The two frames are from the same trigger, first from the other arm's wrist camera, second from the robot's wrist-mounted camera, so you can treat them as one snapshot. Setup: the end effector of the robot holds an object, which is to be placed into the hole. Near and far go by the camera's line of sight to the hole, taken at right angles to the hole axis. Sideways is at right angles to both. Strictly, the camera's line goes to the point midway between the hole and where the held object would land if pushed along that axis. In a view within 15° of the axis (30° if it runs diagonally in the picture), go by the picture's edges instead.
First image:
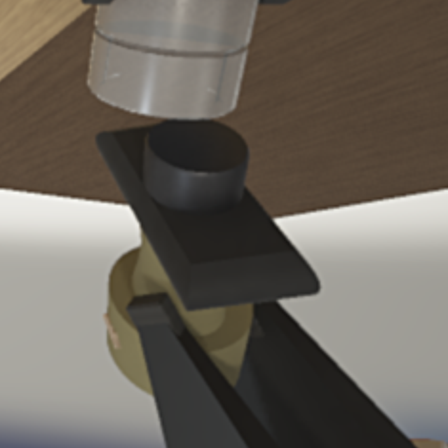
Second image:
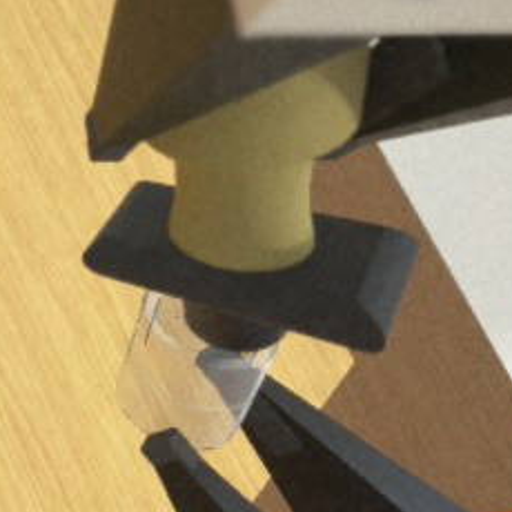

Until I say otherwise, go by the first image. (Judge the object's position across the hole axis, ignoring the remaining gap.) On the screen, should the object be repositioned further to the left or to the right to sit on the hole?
It should be repositioned further to the left.
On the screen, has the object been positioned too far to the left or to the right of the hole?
It has been positioned too far to the right.
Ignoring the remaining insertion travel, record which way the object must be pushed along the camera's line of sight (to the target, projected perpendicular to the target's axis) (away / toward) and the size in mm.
Away, 0.9 mm
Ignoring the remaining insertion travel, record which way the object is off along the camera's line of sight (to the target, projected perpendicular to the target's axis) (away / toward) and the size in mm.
Toward, 0.9 mm
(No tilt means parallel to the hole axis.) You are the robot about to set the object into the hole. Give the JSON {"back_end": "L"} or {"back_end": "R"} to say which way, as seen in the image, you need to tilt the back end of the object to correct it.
{"back_end": "L"}
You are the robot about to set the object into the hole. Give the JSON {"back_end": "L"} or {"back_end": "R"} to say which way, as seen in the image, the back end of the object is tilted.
{"back_end": "R"}
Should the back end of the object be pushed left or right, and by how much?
Left, 3°
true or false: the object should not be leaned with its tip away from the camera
false
